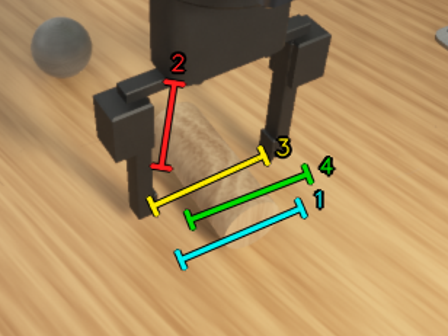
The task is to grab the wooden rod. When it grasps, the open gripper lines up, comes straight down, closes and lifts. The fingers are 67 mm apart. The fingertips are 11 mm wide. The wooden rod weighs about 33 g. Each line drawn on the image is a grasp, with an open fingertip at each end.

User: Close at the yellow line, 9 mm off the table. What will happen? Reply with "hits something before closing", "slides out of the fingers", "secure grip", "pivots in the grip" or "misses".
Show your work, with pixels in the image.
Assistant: Open fingertips: [152, 206] and [263, 155]
Way in: clear.
The fingers overlap it by 22 mm from their tips.
Width at the pads: 30 mm
Once gripped, the pads press on it head-on.
Weight: about 33 g
Center of mass: [210, 171], 0 mm horizontally from the middle of where it's gripped
The pads can hold that.
Answer: secure grip
